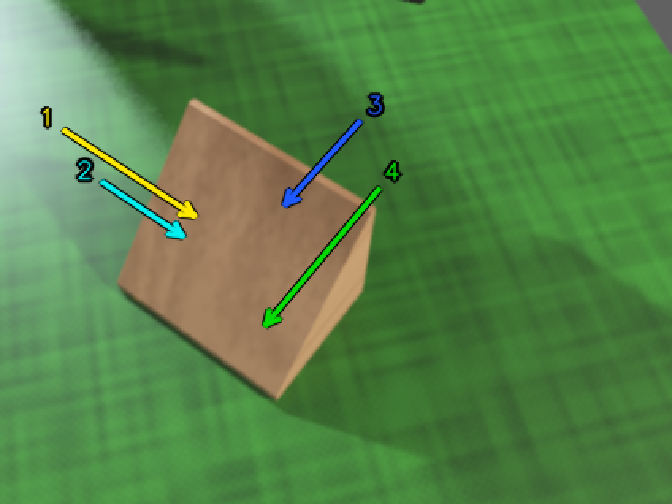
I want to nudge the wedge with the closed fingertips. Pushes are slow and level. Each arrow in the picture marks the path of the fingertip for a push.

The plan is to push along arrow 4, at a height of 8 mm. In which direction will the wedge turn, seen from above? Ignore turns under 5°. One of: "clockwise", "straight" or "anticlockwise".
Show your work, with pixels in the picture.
The push goes from (378, 189) to (266, 324).
In the picture, it goes mostly down.
The center of mass is at (250, 248). Projected to the push's height, it's at (252, 260).
The push's line passes right of the center of mass.
Pushing down, right of the center of mass, turns it clockwise.
Answer: clockwise
